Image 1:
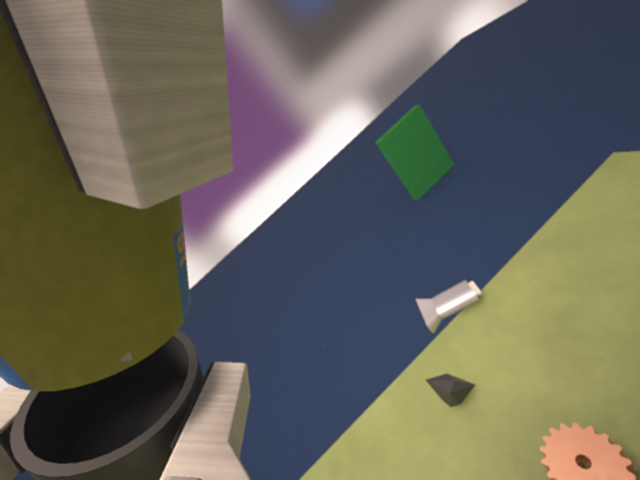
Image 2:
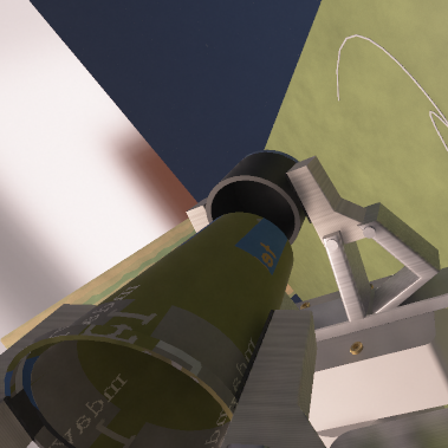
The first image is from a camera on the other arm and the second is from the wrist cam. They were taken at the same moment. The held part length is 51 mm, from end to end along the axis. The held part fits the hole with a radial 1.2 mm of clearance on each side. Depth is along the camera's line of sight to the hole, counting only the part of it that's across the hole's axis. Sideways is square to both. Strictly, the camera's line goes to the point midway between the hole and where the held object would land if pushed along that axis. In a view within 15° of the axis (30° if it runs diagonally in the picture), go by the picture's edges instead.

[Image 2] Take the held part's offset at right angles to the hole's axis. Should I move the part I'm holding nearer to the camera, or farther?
I should move it farther.

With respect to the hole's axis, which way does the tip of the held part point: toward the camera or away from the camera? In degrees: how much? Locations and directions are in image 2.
Away, 1°

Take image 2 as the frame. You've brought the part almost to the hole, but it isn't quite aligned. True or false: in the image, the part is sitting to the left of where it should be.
False

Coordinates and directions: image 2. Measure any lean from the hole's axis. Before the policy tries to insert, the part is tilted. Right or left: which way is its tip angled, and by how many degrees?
Right, 3 degrees

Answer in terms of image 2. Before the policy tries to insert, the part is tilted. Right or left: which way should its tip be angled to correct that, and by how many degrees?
Left, 3 degrees
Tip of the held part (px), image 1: [106, 319]
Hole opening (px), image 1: [114, 383]
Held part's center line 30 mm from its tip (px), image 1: [33, 150]
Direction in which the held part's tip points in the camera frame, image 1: [0.00, 0.89, 0.46]
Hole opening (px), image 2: [253, 218]
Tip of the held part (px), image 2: [247, 253]
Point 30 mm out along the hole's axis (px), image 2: [214, 275]
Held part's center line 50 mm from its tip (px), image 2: [127, 422]
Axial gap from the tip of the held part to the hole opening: 22 mm
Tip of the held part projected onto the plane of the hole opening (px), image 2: [270, 215]
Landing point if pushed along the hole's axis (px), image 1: [141, 390]

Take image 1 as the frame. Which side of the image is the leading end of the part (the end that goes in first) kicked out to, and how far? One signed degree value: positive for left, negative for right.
2°

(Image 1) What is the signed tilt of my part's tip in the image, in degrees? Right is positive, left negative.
-2°

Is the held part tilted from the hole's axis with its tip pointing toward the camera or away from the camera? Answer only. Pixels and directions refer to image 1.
Toward

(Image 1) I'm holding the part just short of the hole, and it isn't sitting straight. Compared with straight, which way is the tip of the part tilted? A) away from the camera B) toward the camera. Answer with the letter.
B
